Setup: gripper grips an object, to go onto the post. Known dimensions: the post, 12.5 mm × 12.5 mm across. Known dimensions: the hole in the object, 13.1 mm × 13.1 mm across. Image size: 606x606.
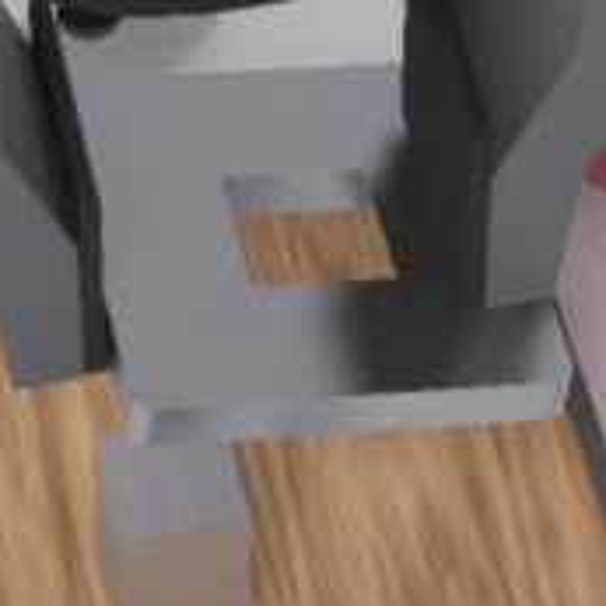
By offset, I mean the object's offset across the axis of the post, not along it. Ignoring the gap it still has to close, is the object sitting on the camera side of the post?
No
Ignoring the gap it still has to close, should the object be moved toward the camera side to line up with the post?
Yes
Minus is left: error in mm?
11.7 mm
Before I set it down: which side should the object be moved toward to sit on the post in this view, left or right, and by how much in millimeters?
Left, 11.7 millimeters
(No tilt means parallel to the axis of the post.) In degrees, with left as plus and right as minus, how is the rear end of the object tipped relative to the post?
-8°
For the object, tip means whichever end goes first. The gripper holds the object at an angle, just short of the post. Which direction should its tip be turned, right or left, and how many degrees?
Right, 8 degrees
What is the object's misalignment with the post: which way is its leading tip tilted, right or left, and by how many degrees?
Left, 8 degrees
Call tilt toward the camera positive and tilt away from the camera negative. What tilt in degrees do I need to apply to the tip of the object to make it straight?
-2°
